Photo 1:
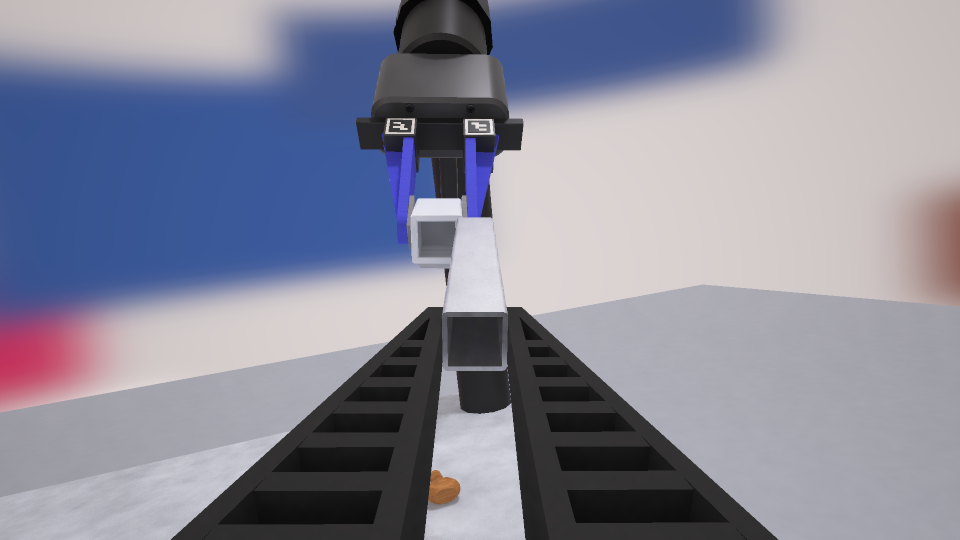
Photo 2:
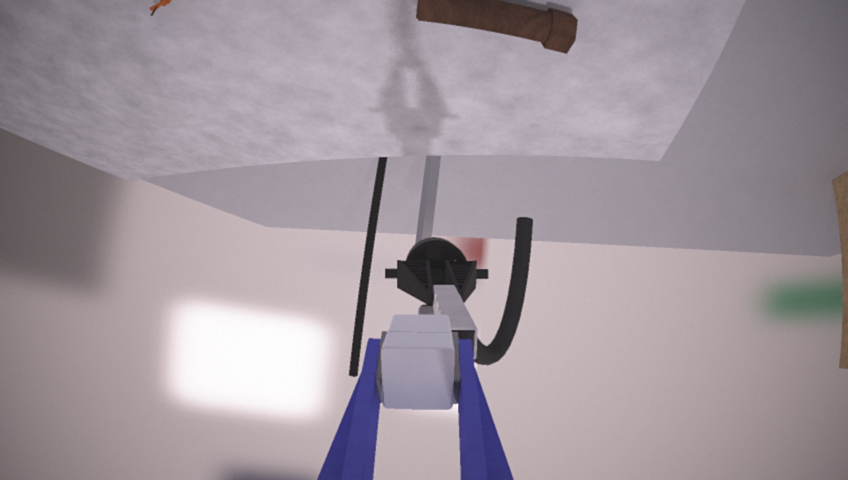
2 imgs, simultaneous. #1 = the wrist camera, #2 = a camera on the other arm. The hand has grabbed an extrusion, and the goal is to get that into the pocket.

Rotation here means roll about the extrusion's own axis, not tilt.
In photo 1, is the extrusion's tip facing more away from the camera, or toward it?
Away
